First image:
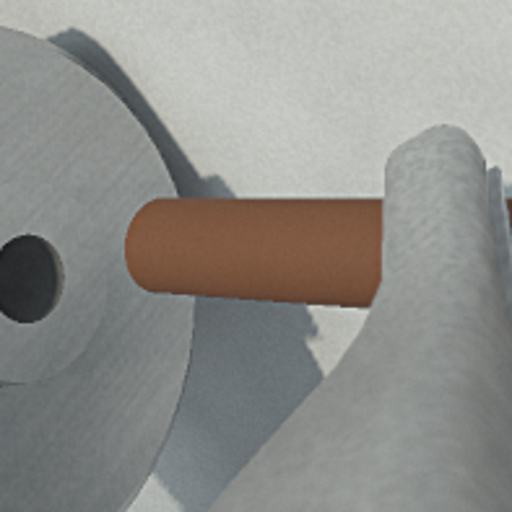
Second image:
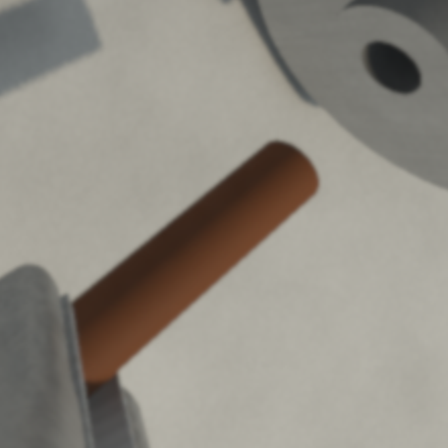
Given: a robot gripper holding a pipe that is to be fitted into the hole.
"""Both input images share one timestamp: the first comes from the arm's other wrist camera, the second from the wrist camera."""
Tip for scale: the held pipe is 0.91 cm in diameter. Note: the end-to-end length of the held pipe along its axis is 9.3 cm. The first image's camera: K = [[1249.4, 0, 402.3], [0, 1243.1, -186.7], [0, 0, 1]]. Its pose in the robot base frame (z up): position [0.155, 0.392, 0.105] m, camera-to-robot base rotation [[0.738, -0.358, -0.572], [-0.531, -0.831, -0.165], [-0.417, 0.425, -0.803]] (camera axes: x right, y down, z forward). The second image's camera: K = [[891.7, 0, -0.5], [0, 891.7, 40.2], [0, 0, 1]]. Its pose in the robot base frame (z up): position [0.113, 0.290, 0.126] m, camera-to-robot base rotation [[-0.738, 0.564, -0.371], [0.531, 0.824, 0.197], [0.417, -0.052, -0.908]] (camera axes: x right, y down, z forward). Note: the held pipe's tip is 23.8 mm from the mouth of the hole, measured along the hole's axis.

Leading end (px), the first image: (161, 244)
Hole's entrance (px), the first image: (28, 278)
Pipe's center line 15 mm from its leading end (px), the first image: (263, 248)
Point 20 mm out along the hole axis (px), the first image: (138, 250)
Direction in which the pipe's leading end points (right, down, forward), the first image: [-0.75, 0.19, 0.63]
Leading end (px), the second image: (289, 169)
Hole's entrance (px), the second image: (390, 67)
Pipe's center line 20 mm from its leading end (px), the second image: (192, 251)
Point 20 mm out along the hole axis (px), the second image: (306, 152)
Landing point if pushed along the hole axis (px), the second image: (391, 67)
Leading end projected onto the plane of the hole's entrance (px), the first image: (27, 278)
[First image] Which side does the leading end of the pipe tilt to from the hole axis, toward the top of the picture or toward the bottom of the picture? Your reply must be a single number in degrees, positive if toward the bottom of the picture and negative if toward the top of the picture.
-10
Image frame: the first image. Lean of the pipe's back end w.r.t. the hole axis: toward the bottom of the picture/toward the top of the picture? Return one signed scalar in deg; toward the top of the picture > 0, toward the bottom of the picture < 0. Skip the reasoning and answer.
-10
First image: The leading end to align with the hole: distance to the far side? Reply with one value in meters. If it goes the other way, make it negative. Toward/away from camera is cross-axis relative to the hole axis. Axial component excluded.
0.000
